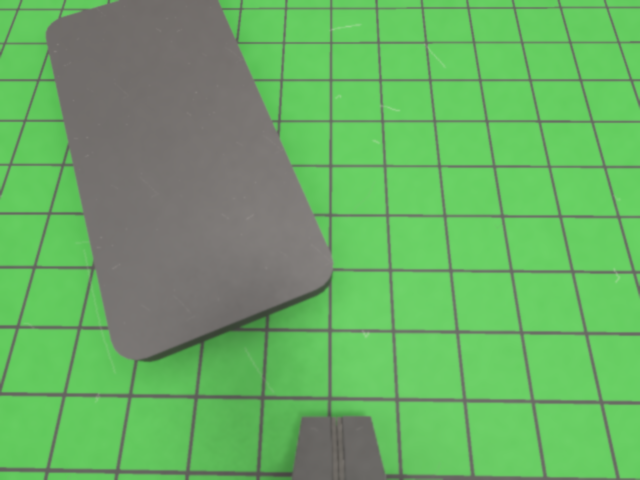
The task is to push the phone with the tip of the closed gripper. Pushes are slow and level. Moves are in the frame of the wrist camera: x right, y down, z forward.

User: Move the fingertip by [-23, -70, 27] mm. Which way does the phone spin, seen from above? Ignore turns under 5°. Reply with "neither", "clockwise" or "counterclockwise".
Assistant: counterclockwise

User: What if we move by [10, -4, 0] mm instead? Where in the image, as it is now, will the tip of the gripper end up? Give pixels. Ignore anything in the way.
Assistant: [367, 419]

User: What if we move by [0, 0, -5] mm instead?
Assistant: [337, 438]
